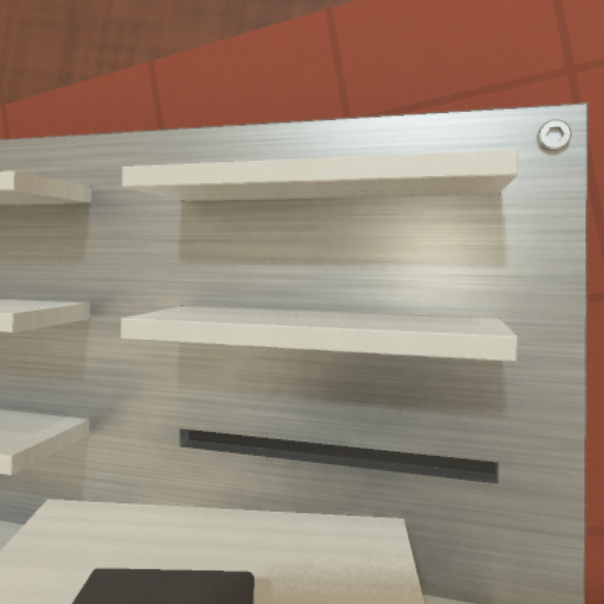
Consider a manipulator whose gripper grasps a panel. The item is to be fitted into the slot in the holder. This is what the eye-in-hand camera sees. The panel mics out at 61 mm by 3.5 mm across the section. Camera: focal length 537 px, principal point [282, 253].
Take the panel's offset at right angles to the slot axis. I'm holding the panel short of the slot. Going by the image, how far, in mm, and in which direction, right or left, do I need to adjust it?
15.0 mm, right

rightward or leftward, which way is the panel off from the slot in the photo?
leftward

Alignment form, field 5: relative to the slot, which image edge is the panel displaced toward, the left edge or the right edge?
Left edge

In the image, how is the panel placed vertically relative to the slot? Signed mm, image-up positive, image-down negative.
-6.9 mm

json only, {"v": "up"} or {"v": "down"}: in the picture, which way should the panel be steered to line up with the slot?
{"v": "up"}

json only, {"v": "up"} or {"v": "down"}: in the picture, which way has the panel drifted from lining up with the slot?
{"v": "down"}

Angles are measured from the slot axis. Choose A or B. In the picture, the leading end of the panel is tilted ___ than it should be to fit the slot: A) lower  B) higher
B

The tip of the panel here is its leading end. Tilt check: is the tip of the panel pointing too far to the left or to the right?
left

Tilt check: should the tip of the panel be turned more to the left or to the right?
right
